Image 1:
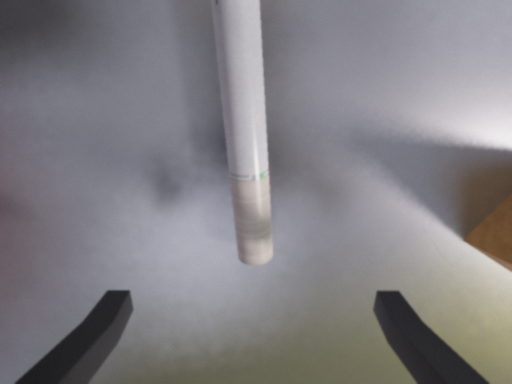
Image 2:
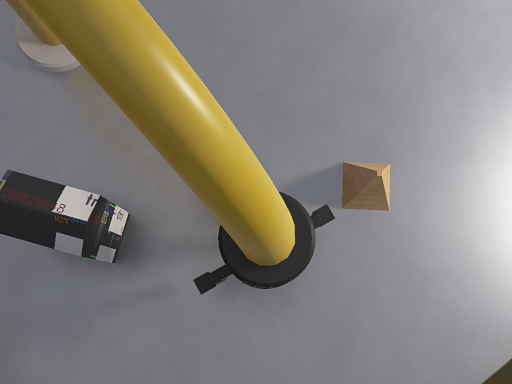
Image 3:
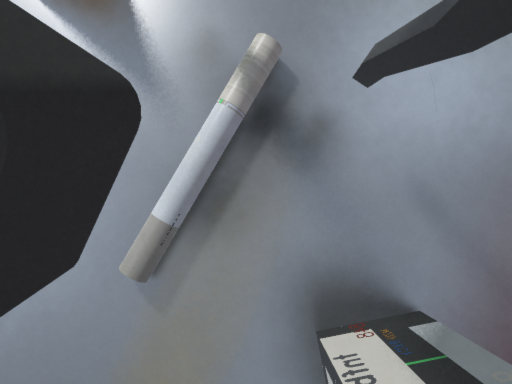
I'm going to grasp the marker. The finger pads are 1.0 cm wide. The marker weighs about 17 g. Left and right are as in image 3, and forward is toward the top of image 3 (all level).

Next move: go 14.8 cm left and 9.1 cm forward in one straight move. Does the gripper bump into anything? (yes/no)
yes
